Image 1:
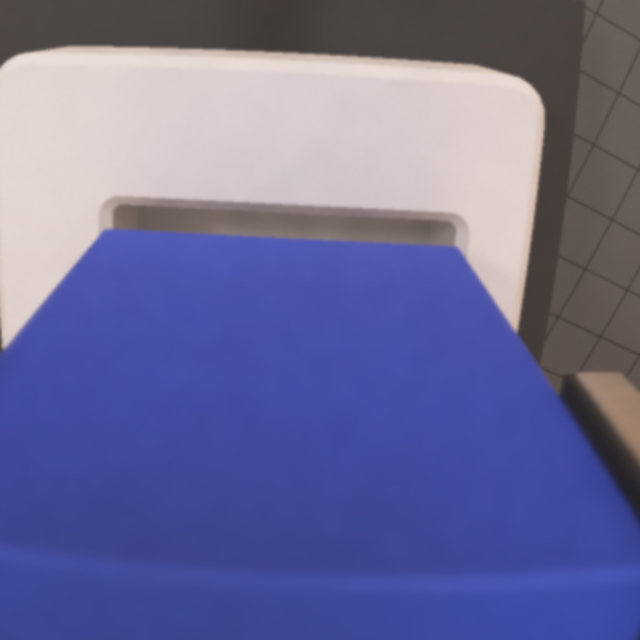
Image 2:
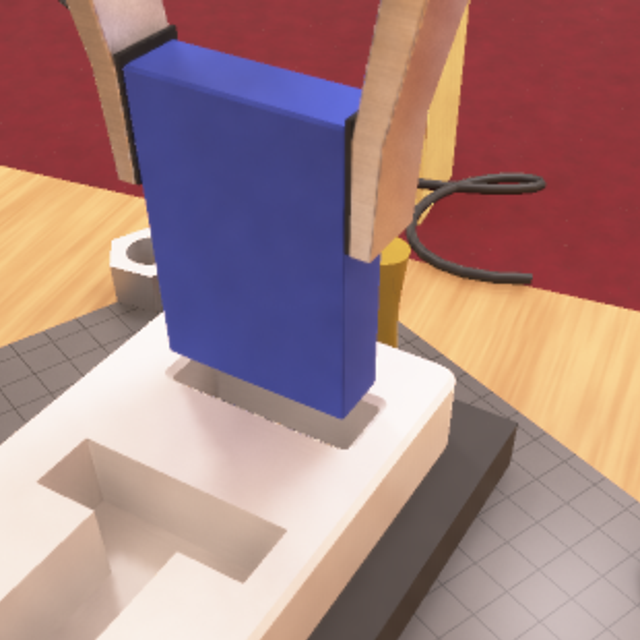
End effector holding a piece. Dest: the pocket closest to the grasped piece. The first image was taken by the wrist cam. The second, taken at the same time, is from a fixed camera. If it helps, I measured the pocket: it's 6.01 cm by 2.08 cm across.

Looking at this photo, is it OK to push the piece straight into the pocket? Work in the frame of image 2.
Yes. It's lined up and straight, so guide it straight in.

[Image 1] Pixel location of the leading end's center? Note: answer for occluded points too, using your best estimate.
(278, 291)

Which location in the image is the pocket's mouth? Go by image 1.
(281, 274)

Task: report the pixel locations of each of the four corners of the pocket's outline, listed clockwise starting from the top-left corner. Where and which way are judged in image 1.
(109, 206), (459, 224), (446, 336), (111, 319)

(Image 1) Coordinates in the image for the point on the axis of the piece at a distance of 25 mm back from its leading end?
(275, 356)

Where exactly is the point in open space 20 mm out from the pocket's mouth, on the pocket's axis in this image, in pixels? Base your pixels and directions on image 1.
(279, 317)

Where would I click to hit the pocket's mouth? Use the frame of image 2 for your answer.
(274, 388)

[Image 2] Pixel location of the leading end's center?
(271, 367)

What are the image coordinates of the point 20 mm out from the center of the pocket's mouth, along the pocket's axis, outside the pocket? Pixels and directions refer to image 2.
(271, 331)

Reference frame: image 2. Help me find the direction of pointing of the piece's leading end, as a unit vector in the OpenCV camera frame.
[-0.02, 0.68, 0.73]

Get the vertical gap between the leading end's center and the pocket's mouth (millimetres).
8 mm

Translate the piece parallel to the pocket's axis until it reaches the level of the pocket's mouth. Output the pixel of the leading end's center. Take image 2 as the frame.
(272, 388)

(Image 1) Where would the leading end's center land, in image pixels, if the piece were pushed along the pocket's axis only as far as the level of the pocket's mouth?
(279, 276)
